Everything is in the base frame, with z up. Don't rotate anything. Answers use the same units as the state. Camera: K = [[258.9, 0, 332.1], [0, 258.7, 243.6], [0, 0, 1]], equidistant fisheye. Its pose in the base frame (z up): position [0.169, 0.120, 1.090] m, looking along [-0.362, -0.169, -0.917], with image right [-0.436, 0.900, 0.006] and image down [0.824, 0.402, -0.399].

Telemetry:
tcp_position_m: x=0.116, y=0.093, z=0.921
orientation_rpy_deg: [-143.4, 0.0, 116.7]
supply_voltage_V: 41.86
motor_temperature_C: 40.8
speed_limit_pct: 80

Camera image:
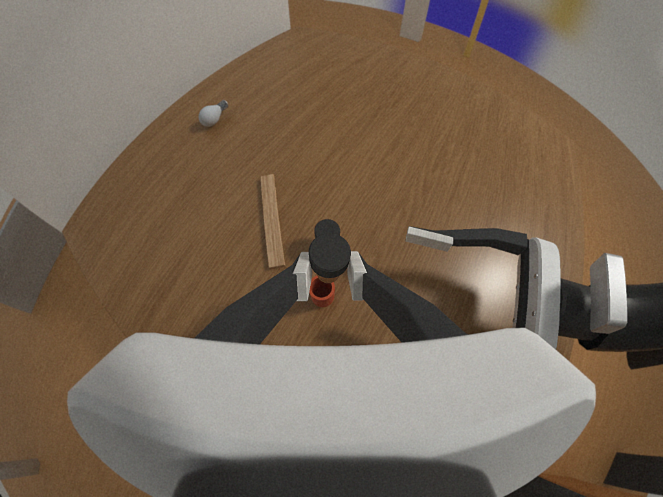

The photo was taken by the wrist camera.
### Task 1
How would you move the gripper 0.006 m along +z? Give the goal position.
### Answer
x=0.116, y=0.093, z=0.927
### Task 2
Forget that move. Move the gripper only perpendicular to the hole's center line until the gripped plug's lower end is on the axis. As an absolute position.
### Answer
x=0.119, y=0.087, z=0.921
